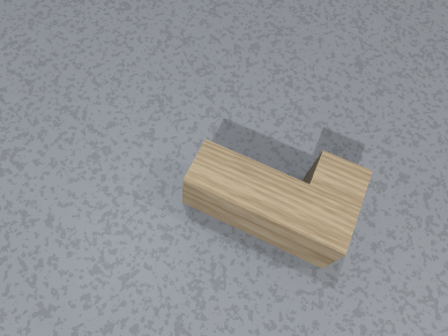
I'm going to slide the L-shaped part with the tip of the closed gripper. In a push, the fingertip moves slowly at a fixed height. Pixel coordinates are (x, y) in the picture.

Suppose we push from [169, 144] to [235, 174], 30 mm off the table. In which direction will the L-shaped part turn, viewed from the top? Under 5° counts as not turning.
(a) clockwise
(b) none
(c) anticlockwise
b
